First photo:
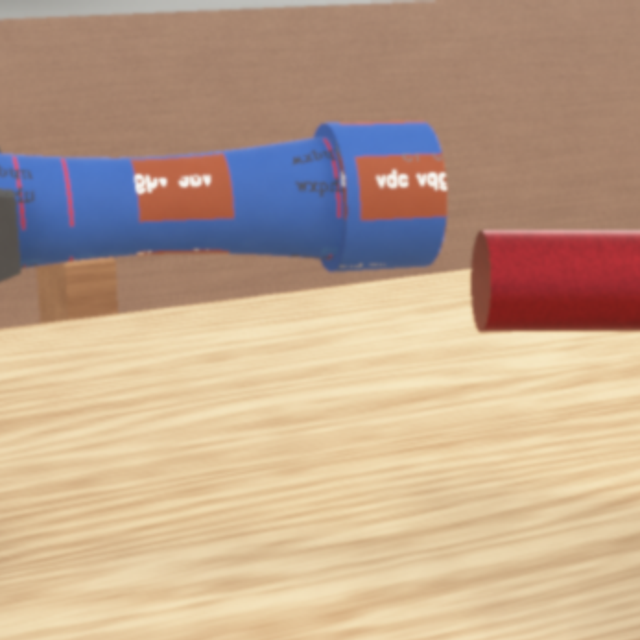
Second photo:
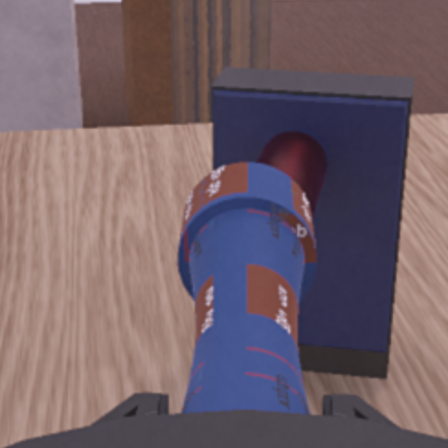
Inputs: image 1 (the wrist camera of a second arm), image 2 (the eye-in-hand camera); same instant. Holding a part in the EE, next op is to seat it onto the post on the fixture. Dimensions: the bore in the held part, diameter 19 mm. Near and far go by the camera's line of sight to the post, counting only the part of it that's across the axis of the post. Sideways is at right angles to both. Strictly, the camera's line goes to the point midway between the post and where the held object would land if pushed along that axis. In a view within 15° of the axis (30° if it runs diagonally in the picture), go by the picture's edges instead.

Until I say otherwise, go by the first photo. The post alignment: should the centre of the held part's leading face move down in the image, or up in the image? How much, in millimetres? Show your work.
Leading end at [423, 194], post at [480, 281]
Gap along the axis ≈ 11.6 mm
Pushed straight on, it lands at [488, 194]
Its miss has a component of 86.9 px up in the image
Scale that way ≈ 5.68 px/mm
Offset = 86.9 / 5.68 = 15.3 mm
Answer: down, 15.3 mm

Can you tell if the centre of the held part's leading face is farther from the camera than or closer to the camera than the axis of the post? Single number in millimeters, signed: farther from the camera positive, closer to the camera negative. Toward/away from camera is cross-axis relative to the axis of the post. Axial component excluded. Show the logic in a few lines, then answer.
The first photo: leading end at [423, 194], post at [480, 281]
The second photo: leading end at [247, 222], post at [252, 271]
Let g be the gap along the axis, d the offset away from the first photo's camera, and s the offset downward in the first photo
s ≈ -15.3 mm
In the first photo it looks 10.0 mm out along the axis: 0.98 g + 0.2 d + 0.01 s = 10.0
In the second photo it looks -4.3 mm across the axis (right is positive): -0.8 d + 0.6 s = -4.3
Solving: g = 11.6 mm, d = -6.1 mm
Answer: -6.1

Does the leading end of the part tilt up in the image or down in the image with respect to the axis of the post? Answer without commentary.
up

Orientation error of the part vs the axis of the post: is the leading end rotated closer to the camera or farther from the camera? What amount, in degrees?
farther, 9°
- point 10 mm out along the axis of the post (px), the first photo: [426, 281]
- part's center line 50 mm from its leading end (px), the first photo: [138, 206]
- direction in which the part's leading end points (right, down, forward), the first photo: [0.95, -0.10, 0.29]
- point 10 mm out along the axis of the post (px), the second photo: [244, 293]
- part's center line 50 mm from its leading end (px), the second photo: [246, 355]
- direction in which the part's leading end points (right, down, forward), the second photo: [0.00, -0.47, 0.88]
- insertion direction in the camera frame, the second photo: [0.17, -0.47, 0.87]
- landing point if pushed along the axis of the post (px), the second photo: [256, 200]

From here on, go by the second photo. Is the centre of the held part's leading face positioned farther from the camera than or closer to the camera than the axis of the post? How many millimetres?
closer, 15.8 mm
